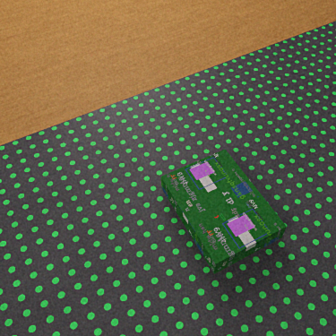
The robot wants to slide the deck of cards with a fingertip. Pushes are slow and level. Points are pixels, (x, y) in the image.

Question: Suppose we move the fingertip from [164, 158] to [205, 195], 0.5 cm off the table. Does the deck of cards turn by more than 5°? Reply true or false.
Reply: false
